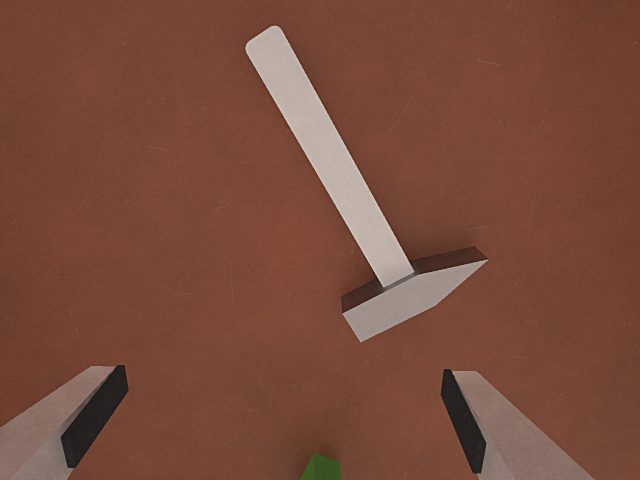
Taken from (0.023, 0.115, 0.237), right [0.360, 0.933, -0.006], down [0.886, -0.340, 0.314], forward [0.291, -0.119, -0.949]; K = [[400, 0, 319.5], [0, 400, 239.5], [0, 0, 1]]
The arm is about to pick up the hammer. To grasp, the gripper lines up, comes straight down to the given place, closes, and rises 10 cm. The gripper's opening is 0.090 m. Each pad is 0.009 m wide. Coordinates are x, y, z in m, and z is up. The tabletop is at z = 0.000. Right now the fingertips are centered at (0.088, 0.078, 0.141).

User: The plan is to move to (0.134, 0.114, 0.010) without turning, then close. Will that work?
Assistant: Yes

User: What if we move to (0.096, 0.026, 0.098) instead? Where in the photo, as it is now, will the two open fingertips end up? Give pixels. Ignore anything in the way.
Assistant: (73, 362) and (293, 365)

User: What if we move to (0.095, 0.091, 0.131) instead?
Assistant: (190, 360) and (479, 364)
